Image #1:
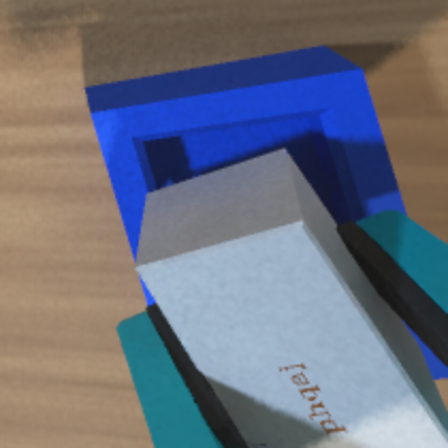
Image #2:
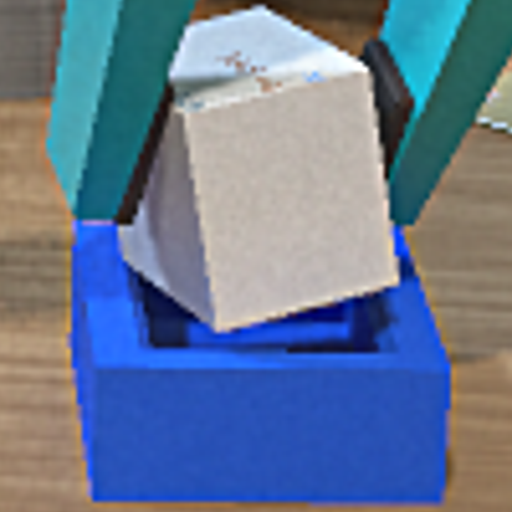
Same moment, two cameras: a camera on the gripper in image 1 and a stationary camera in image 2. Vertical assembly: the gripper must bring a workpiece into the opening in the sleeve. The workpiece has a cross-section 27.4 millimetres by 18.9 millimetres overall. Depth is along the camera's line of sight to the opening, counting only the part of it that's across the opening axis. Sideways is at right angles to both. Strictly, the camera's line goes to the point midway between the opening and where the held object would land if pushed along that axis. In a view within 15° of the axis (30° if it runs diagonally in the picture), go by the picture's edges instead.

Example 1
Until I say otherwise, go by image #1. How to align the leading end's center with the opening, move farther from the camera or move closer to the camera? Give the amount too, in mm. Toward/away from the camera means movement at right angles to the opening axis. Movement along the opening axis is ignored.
Closer, 2.2 mm
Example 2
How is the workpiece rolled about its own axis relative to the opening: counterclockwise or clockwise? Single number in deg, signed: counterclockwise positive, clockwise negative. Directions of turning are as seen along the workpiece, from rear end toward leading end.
+16
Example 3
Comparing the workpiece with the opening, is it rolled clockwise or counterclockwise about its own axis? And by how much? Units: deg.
Counterclockwise, 16°
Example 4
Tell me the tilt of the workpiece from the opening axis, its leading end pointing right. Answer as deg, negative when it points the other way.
+10
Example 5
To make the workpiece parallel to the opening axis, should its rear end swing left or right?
Right
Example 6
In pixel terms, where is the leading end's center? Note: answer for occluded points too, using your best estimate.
x=272, y=262
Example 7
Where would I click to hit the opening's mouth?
x=261, y=236
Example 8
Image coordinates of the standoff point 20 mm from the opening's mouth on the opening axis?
x=312, y=319
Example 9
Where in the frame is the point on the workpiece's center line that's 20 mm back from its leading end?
x=286, y=348
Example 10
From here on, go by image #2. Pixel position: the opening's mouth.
x=254, y=292
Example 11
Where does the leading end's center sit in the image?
x=258, y=275
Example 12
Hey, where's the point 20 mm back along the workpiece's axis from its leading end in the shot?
x=228, y=81
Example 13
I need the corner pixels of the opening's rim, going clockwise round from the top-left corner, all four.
x=133, y=240, x=349, y=243, x=383, y=348, x=153, y=345
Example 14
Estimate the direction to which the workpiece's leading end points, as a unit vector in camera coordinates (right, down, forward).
[0.15, 0.91, 0.37]
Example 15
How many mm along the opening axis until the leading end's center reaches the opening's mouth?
2.6 mm
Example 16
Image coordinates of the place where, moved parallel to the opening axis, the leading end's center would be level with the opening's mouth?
x=257, y=300
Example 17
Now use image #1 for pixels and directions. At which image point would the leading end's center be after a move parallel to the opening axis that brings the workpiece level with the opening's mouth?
x=266, y=252
